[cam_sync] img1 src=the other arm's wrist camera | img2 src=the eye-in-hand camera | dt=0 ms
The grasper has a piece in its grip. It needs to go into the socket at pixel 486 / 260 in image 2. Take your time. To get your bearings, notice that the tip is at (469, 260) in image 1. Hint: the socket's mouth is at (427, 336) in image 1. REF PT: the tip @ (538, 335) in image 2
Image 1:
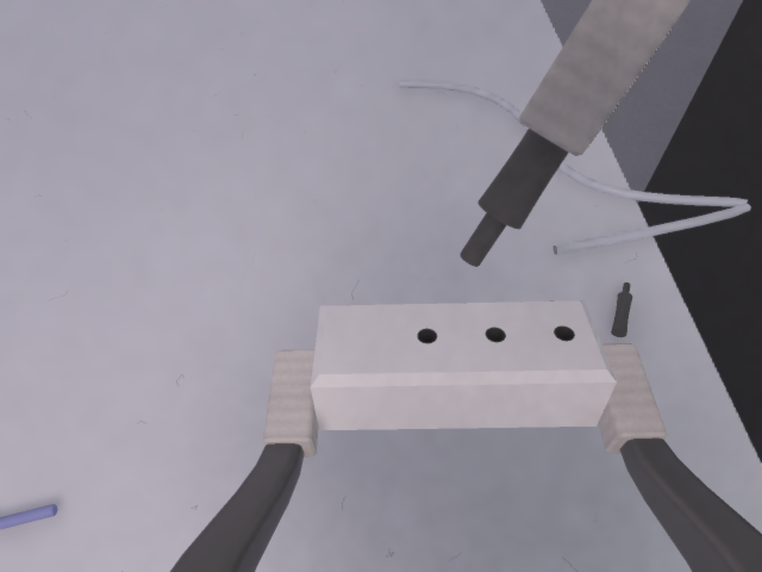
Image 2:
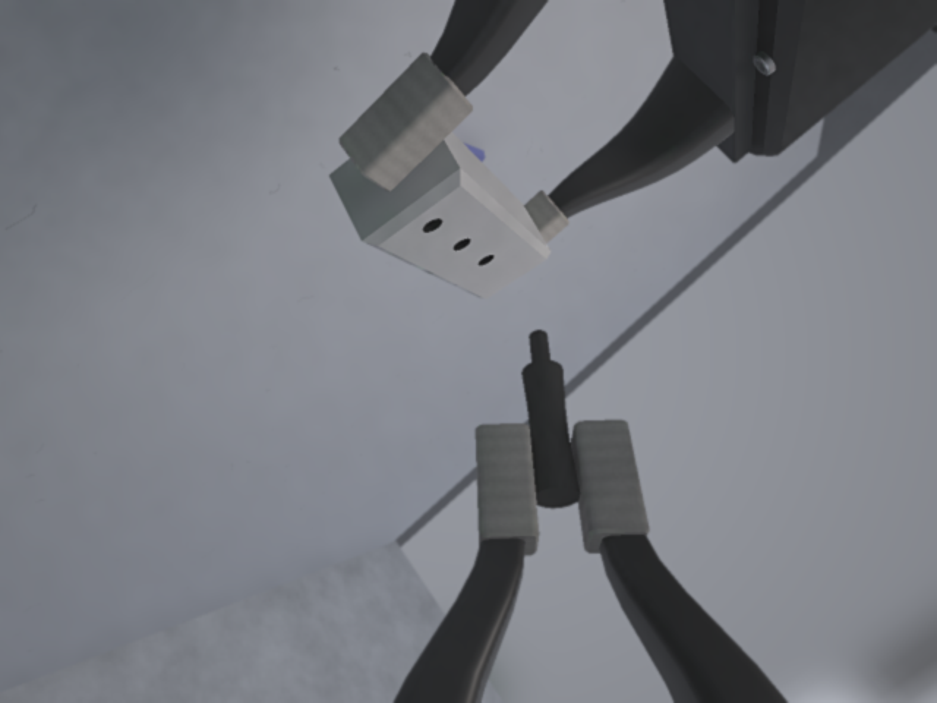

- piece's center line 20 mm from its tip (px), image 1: (543, 148)
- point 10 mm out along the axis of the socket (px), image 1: (428, 298)
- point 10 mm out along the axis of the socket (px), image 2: (508, 299)
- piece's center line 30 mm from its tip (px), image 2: (554, 477)
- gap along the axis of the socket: 21.3 mm
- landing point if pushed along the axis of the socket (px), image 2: (487, 245)
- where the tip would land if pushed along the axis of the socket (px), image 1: (459, 346)
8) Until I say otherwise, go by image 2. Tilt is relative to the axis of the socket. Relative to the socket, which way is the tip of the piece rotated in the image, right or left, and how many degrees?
Right, 18 degrees
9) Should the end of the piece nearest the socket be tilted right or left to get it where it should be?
left
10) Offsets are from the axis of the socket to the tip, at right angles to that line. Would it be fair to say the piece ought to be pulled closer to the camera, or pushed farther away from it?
pushed
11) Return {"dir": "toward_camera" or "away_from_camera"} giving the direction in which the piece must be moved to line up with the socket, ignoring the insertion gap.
{"dir": "away_from_camera"}
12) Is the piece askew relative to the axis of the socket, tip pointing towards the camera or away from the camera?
away
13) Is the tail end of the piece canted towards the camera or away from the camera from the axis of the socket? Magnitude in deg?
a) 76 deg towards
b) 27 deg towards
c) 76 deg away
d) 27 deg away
b
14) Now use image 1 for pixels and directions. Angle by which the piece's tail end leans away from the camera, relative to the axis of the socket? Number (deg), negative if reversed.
18
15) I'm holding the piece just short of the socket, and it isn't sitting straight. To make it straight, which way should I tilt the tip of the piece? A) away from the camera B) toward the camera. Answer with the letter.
A
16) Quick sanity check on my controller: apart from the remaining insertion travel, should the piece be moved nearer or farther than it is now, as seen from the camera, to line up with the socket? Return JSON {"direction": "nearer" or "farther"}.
{"direction": "farther"}
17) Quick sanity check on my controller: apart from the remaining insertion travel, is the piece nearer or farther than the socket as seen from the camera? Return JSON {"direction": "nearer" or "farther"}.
{"direction": "nearer"}
